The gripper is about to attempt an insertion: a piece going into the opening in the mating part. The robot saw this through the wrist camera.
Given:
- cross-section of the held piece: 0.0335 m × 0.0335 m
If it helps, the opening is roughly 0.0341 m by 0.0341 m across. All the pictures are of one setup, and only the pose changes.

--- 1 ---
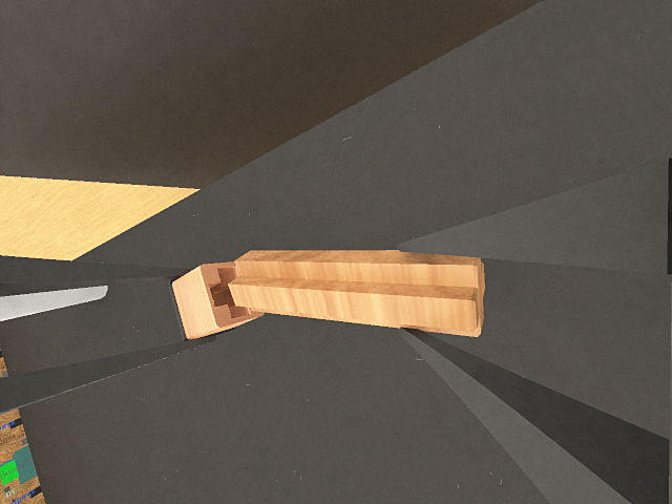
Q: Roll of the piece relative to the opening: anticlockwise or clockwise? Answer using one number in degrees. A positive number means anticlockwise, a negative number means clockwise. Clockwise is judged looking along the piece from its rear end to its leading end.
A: 22.4
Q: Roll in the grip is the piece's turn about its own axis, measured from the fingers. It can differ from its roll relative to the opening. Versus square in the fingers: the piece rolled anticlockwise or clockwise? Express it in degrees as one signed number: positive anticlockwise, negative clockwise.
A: 22.4
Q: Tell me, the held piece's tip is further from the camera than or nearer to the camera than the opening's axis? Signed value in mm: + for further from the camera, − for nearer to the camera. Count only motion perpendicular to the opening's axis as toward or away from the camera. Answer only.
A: -8.0

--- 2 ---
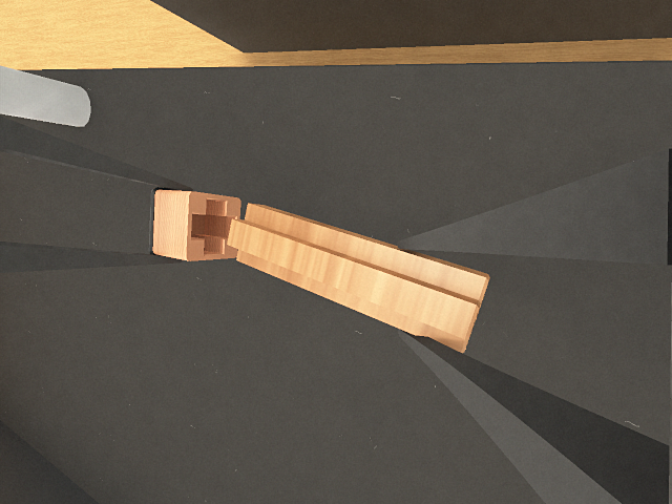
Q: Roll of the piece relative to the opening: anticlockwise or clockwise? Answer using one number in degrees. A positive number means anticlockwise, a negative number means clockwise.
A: 0.0
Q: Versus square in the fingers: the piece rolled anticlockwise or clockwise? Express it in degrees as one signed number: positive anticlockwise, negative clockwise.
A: 0.4
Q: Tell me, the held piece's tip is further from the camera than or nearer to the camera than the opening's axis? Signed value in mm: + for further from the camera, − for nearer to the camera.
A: -2.6
